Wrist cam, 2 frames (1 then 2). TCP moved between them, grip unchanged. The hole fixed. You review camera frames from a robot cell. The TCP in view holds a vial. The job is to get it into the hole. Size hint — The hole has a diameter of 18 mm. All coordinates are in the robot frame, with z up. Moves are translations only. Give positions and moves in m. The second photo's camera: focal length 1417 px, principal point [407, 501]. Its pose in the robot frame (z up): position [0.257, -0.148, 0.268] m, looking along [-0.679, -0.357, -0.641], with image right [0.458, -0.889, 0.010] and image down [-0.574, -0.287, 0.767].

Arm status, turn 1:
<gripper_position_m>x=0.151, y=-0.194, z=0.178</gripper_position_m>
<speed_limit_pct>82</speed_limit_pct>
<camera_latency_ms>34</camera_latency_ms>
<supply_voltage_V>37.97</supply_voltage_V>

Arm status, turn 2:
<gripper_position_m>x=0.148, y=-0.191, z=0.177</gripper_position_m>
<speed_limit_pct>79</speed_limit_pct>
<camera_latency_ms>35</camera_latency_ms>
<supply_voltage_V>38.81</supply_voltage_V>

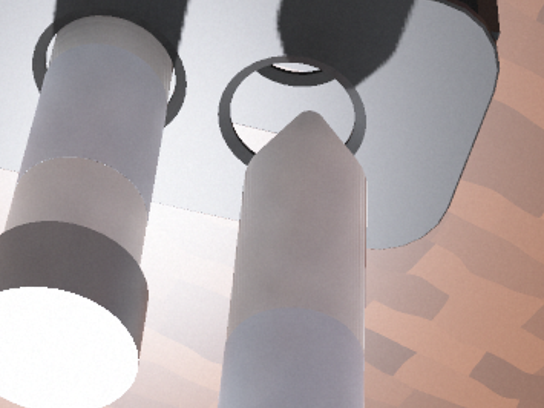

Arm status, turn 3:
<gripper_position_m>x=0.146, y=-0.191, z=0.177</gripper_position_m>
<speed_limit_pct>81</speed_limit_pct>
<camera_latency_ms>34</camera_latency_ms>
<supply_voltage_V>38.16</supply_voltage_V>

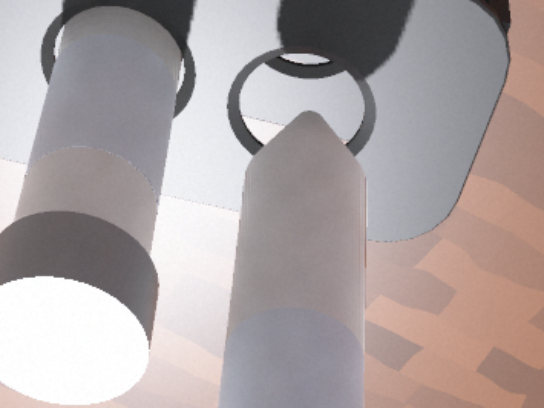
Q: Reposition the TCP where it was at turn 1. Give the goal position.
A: x=0.151, y=-0.194, z=0.178

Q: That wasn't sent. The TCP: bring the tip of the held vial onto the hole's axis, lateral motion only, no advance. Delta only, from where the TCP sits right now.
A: x=0.000, y=0.001, z=0.000

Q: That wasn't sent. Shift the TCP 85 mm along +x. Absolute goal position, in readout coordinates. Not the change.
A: x=0.231, y=-0.191, z=0.177
